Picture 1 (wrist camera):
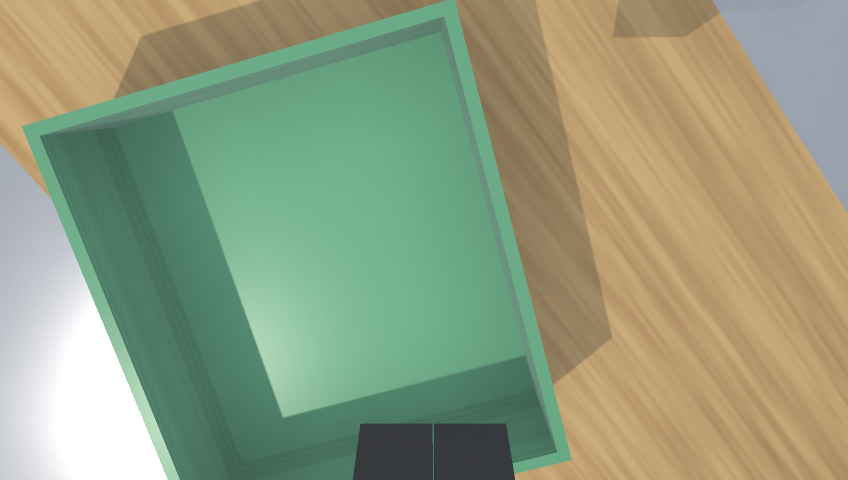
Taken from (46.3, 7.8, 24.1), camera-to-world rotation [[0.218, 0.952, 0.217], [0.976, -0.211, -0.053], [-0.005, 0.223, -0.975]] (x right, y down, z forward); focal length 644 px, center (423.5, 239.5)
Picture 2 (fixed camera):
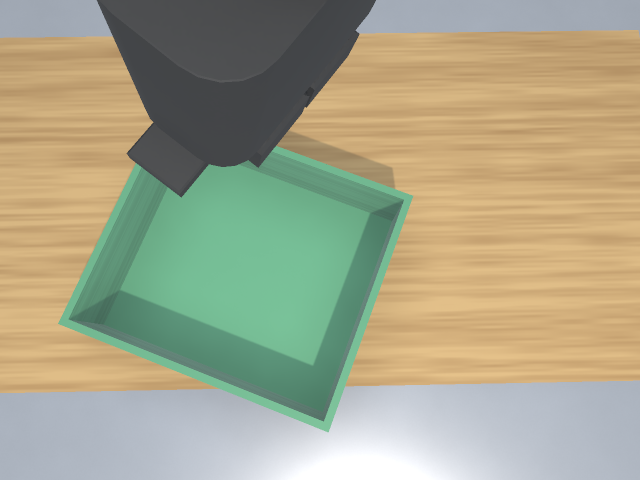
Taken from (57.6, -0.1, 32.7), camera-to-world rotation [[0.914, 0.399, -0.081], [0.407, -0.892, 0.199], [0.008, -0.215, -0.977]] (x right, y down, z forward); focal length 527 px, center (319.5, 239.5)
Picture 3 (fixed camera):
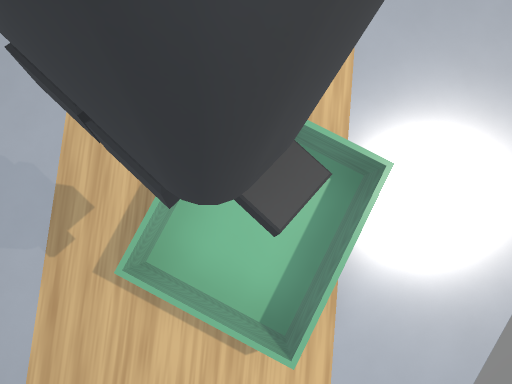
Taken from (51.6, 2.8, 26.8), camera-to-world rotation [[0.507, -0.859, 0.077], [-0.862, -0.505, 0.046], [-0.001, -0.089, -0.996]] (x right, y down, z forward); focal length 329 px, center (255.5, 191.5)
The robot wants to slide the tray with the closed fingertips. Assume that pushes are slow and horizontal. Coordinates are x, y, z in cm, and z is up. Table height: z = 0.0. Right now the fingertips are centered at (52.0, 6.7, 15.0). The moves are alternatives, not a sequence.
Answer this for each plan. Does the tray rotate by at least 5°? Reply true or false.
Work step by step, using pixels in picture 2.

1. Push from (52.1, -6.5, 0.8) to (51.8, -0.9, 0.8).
Center of mass: (248, 267)
Path: (183, 421) to (222, 329)
Looking along the push, its line passes 0.2 cm left of the center of mass.
That leaves almost no lever to turn it.
Answer: false

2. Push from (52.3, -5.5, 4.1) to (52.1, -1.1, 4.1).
Center of mass: (248, 267)
Path: (179, 411) to (213, 331)
The line of the push goes through the center of mass.
That leaves almost no lever to turn it.
Answer: false

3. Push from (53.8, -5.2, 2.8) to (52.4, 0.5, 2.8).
Center of mass: (248, 267)
Path: (213, 415) to (235, 308)
Looking along the push, its line passes 0.1 cm left of the center of mass.
That leaves almost no lever to turn it.
Answer: false

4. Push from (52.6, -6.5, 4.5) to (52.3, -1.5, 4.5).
Center of mass: (248, 267)
Path: (174, 434) to (213, 340)
Looking along the push, its line passes 0.3 cm right of the center of mass.
That leaves almost no lever to turn it.
Answer: false
